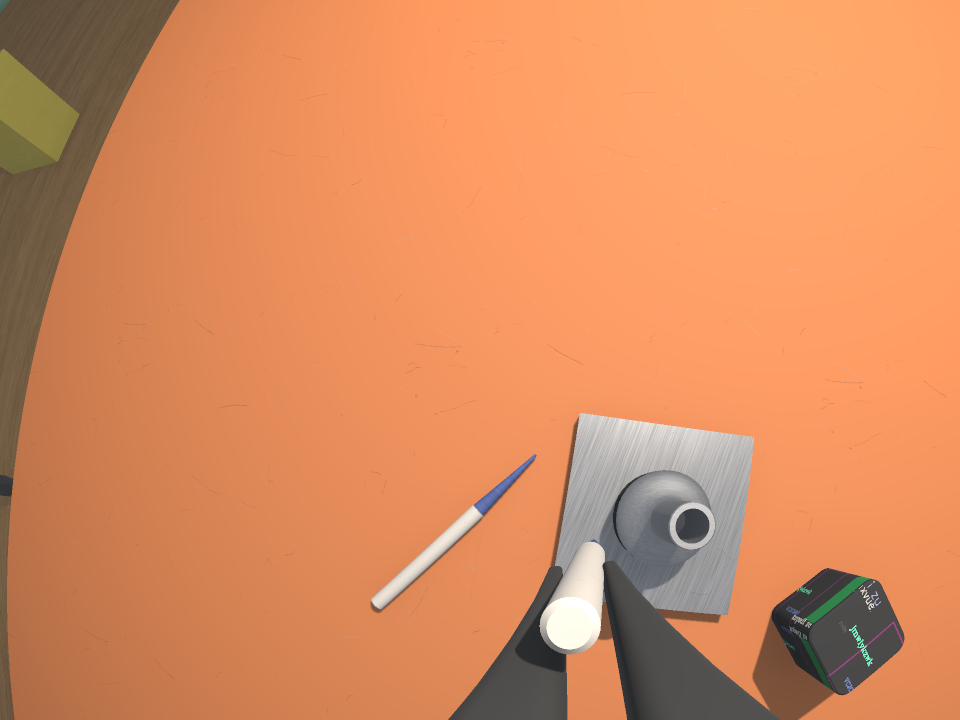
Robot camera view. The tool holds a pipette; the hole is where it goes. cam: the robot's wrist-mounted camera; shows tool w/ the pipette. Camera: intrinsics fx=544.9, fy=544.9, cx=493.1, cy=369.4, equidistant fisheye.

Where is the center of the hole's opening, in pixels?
(692,526)
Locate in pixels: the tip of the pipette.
(594,541)
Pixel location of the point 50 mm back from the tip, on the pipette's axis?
(588,561)
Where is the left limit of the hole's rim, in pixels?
(675,527)
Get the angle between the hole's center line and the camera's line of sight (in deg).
14°
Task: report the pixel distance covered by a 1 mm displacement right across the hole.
2.8
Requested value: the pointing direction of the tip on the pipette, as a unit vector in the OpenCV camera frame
[0.21, 0.21, 0.95]
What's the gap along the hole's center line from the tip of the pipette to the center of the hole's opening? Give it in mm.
Unclear from nearly end-on: probably 0 to 12 mm. A look from the side would settle it.
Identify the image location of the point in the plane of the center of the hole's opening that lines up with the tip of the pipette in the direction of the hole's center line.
(593,539)
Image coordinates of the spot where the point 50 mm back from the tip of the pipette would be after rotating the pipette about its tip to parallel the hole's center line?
(605,559)
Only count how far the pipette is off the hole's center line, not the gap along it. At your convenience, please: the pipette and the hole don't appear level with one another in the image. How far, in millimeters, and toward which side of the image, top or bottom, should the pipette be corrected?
Toward the top, 3.3 mm
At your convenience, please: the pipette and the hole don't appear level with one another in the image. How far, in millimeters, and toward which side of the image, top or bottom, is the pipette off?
Toward the bottom, 3.3 mm
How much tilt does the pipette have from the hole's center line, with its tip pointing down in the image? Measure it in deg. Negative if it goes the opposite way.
0
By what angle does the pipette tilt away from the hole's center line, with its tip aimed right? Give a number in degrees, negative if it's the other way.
5
